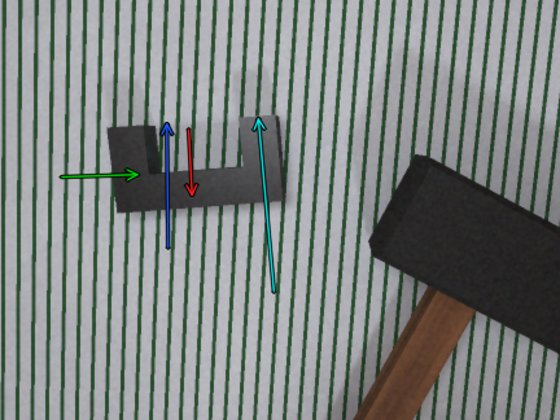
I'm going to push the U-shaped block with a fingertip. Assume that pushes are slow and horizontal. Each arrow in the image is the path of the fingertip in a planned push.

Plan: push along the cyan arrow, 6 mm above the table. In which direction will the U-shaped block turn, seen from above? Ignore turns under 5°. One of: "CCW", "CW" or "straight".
CCW
